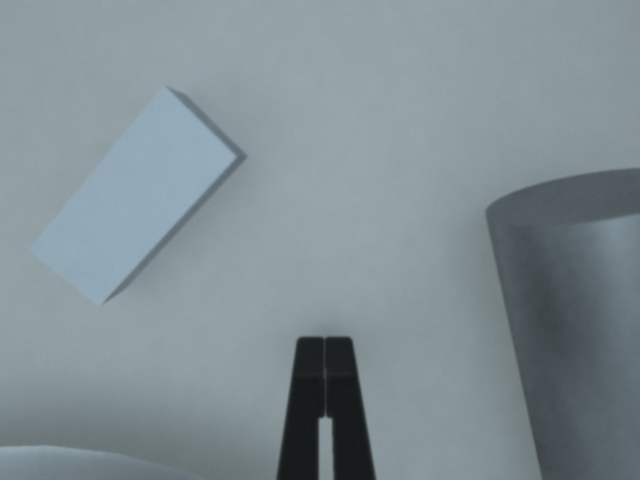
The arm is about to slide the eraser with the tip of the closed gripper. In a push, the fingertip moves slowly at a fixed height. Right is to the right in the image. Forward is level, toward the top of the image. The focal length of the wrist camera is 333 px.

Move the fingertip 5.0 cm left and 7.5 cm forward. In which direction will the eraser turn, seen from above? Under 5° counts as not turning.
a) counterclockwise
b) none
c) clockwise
a
